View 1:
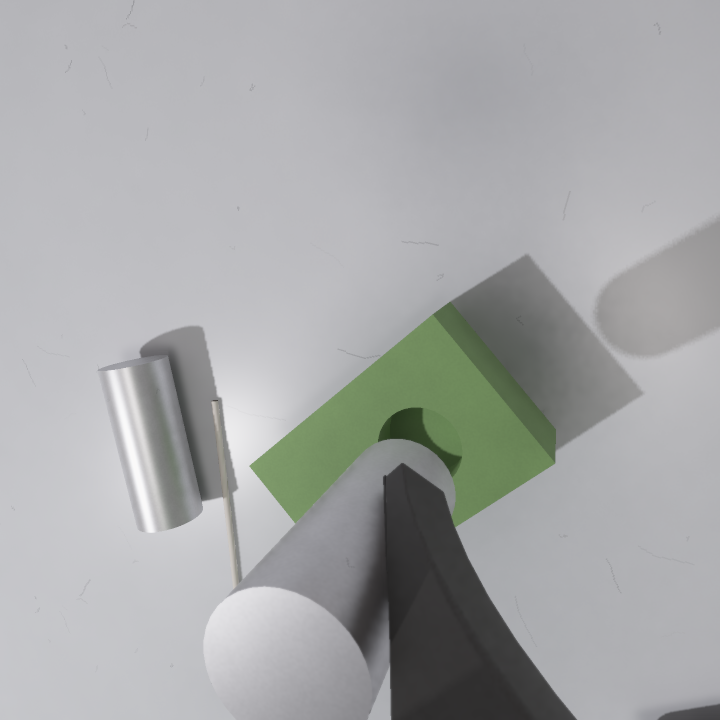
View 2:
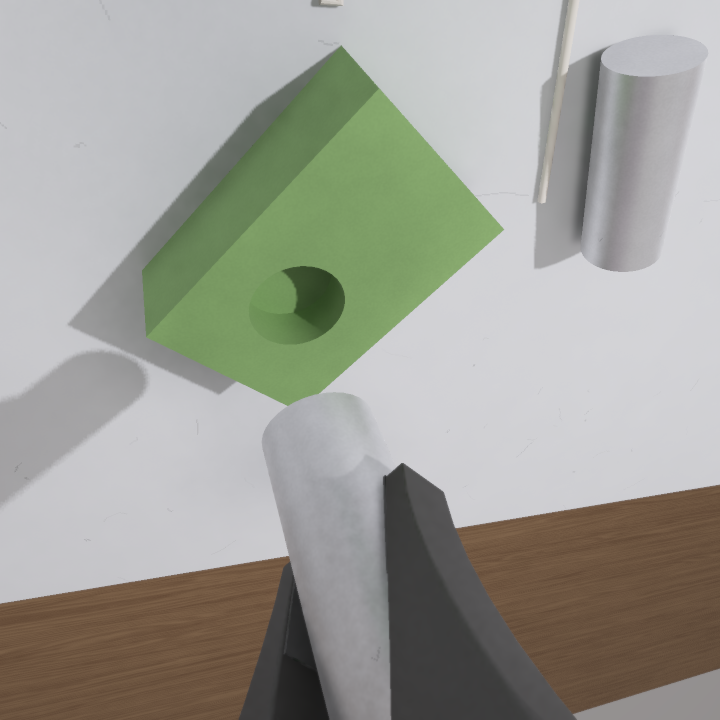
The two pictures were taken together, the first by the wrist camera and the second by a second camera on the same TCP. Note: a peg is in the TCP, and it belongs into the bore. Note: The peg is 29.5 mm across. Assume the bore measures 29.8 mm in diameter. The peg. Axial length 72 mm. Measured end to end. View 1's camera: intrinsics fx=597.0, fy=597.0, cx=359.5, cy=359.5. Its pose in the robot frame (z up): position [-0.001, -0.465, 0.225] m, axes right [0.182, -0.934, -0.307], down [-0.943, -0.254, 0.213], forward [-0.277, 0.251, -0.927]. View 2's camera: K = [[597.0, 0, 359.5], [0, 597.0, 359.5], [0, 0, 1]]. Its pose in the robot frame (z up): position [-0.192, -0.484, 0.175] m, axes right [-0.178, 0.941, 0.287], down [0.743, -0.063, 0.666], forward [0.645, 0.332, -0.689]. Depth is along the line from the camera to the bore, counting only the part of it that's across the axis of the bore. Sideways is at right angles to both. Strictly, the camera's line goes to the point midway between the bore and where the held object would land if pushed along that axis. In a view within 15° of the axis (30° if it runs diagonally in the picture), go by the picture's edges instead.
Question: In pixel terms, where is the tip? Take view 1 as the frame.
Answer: (401, 490)
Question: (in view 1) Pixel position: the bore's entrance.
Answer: (419, 448)
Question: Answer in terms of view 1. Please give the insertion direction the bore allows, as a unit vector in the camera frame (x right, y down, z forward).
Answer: [0.31, -0.21, 0.93]
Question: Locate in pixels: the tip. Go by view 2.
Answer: (318, 432)
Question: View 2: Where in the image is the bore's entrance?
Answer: (297, 307)
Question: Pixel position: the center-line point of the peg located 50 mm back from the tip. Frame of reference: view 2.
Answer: (382, 621)
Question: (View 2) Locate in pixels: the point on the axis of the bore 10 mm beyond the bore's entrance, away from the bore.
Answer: (305, 328)
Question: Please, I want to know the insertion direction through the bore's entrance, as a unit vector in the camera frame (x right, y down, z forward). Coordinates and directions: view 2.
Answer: [-0.29, -0.67, 0.69]
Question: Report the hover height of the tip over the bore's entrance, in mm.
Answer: 45 mm
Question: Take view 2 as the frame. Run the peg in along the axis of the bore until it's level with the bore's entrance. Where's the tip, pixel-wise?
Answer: (283, 323)
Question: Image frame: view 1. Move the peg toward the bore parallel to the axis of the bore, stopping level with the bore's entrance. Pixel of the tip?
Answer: (433, 436)
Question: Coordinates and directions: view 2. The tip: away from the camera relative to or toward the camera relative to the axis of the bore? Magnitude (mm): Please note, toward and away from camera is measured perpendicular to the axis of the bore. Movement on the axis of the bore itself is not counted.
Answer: Away, 4 mm
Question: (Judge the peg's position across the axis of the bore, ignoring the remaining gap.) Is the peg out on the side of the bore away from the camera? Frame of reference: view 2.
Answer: Yes
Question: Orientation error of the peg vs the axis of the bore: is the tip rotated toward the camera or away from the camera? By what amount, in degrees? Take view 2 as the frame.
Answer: Toward, 1 degree
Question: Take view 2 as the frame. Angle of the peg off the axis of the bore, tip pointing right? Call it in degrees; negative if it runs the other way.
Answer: -1
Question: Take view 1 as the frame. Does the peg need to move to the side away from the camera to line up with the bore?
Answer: Yes
